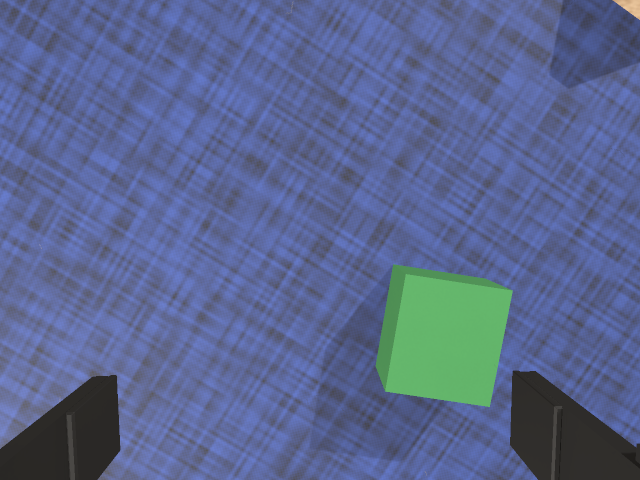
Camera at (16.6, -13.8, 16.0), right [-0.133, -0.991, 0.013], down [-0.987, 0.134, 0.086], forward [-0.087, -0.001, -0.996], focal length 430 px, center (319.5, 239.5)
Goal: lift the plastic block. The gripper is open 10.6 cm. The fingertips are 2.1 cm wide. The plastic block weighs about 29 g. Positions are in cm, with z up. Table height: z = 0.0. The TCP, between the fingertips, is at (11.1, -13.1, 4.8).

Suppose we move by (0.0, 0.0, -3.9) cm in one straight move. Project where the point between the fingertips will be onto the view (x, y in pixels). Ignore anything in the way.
(315, 358)

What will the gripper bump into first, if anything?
The plastic block

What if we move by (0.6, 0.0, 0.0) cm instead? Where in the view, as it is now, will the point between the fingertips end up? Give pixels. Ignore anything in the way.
(313, 389)

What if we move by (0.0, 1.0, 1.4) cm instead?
(273, 443)
